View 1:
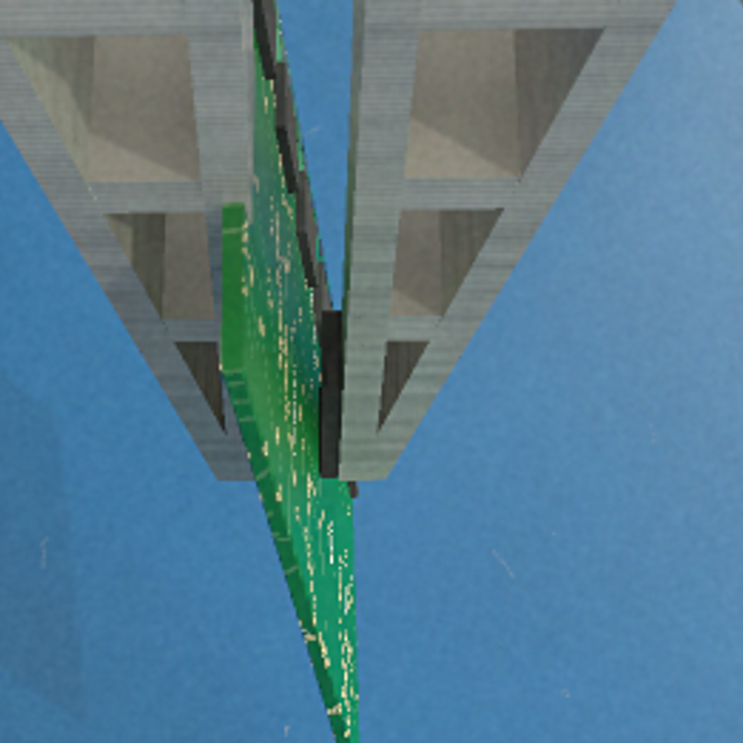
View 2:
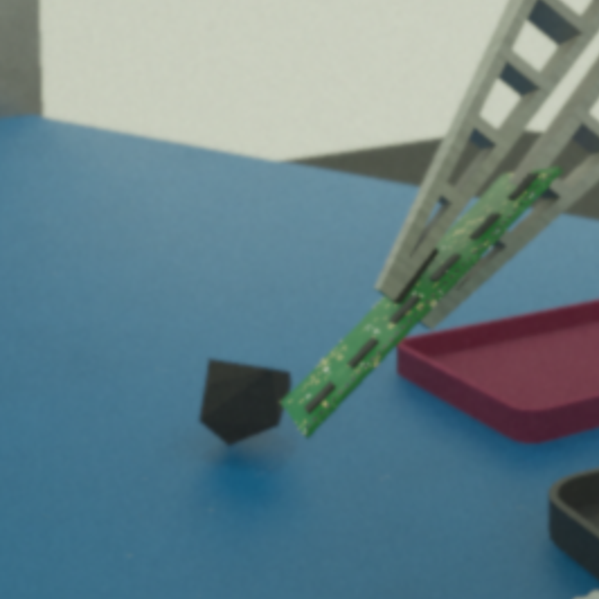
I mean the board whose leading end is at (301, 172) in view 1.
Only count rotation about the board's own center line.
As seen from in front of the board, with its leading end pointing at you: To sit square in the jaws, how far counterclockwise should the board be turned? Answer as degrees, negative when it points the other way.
8
